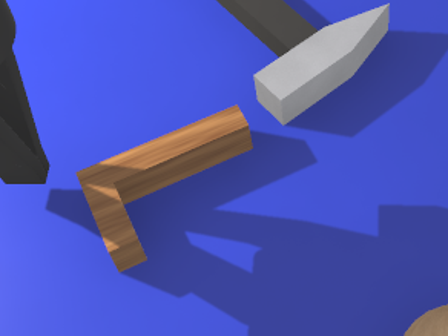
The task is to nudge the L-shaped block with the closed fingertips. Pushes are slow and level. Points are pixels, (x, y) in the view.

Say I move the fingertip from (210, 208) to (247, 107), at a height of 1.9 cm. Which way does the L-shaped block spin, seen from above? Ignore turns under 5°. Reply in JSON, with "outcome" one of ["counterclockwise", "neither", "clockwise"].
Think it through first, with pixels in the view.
In the view, it goes mostly up.
The center of mass is at (153, 178). Projected to the push's height, it's at (150, 172).
The push's line passes right of the center of mass.
Pushing up, right of the center of mass, turns it counterclockwise.
Answer: {"outcome": "counterclockwise"}
